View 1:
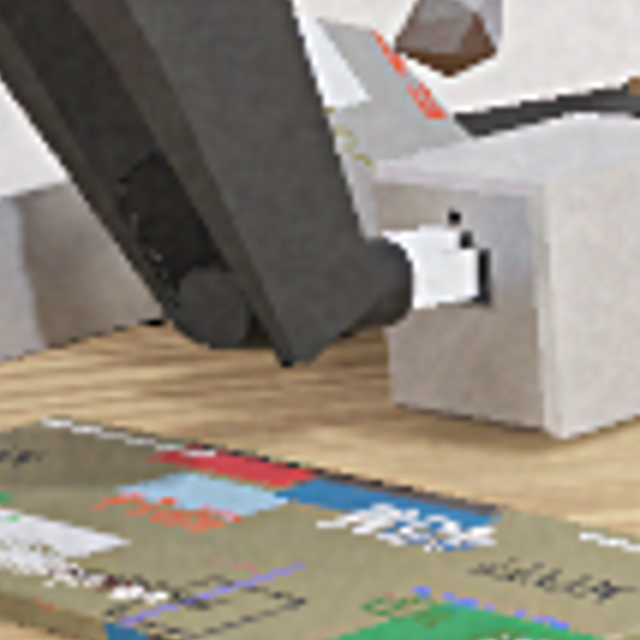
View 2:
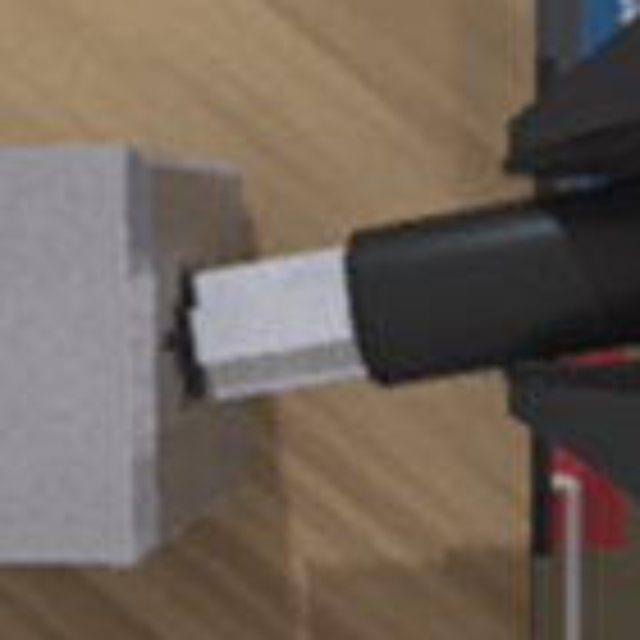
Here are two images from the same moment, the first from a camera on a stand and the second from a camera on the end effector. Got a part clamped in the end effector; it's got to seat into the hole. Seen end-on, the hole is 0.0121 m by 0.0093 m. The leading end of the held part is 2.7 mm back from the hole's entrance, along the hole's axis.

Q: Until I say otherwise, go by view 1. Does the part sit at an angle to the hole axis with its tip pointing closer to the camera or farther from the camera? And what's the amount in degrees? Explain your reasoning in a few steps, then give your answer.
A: If it were straight, the part would be seen about 50° from end-on
It's seen about 39° from end-on
Its rear end leans 50 - 39 = 11° closer to the camera, so its tip points farther from the camera
=> 11 degrees farther

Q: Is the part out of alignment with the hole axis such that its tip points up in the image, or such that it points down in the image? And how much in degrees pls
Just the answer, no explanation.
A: 3 degrees down
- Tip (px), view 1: (444, 268)
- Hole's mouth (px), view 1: (459, 276)
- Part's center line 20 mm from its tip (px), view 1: (353, 284)
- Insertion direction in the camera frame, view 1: [0.79, -0.32, 0.52]
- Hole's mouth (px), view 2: (192, 335)
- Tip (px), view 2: (215, 336)
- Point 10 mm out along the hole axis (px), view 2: (295, 335)
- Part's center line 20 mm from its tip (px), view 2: (418, 300)
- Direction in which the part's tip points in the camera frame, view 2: [-0.97, 0.17, 0.19]
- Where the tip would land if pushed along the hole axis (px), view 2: (187, 336)
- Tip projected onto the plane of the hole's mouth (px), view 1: (458, 264)
